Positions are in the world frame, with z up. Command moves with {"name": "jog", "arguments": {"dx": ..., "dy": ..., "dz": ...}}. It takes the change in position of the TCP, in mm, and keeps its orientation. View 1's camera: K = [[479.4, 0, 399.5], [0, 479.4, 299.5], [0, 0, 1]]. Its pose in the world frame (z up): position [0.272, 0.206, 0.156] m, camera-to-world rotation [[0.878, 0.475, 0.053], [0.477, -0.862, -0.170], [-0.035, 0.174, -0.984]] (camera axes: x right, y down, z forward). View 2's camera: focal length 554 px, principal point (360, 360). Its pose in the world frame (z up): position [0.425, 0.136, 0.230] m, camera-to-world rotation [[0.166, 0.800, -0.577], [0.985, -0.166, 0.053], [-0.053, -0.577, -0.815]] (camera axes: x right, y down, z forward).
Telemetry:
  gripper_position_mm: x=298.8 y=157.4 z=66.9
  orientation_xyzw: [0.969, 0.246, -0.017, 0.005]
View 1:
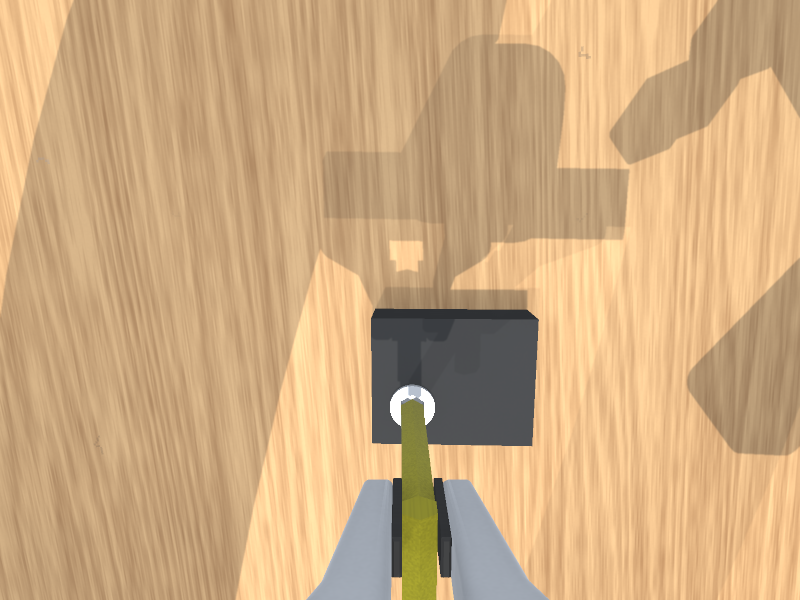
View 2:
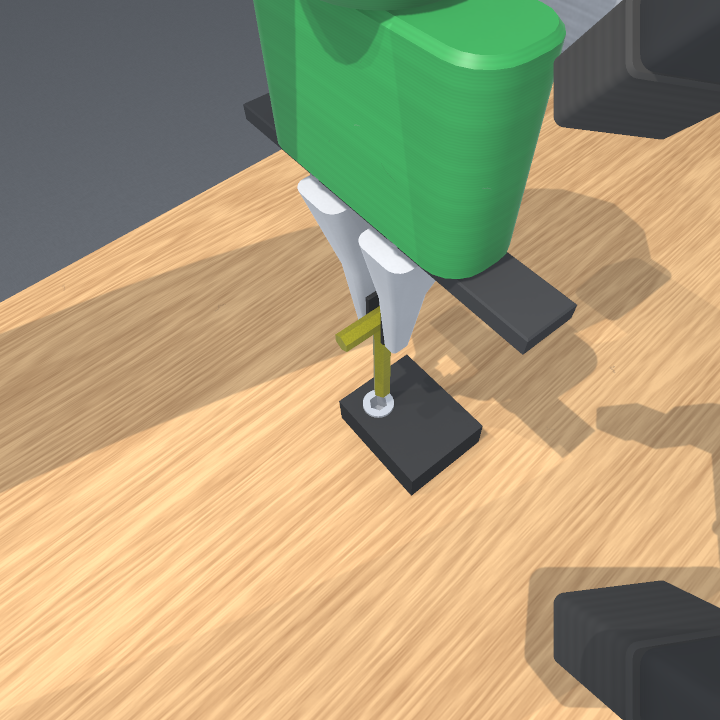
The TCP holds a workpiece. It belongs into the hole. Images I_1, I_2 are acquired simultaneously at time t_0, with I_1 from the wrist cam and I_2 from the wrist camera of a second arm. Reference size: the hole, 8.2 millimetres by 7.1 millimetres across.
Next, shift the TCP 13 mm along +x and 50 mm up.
{"name": "jog", "arguments": {"dx": 13.0, "dy": 0.0, "dz": 50.0}}

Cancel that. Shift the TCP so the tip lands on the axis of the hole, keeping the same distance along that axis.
{"name": "jog", "arguments": {"dx": 1.1, "dy": -2.0, "dz": 0.0}}
